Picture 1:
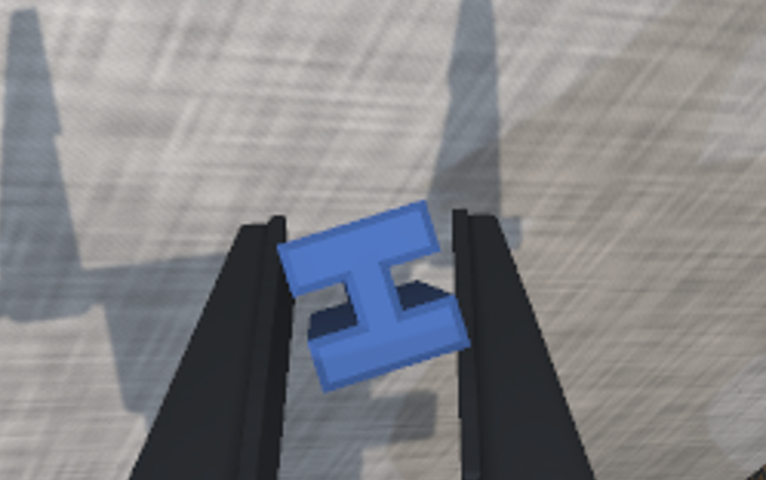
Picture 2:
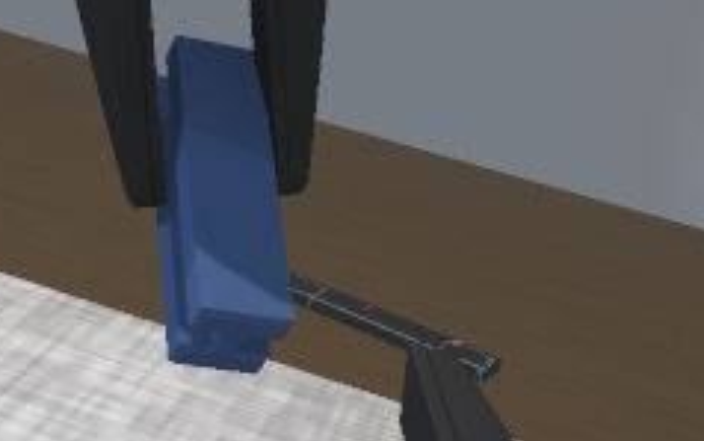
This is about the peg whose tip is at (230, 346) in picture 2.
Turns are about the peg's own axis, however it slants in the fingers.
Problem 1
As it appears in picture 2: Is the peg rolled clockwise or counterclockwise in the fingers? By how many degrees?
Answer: clockwise, 15°

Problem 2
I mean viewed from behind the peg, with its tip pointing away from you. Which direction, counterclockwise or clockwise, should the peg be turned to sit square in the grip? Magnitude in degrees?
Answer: clockwise, 15°

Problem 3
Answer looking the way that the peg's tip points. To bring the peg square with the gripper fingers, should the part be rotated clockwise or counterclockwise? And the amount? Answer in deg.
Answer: clockwise, 15°
